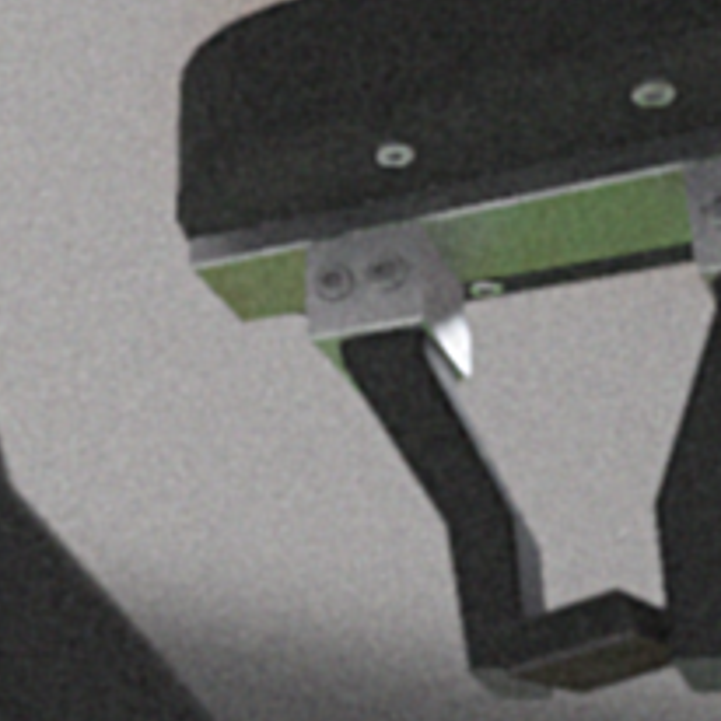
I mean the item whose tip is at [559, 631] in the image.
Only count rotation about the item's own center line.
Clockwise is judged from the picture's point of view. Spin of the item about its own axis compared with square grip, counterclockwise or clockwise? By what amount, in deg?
15 degrees counterclockwise
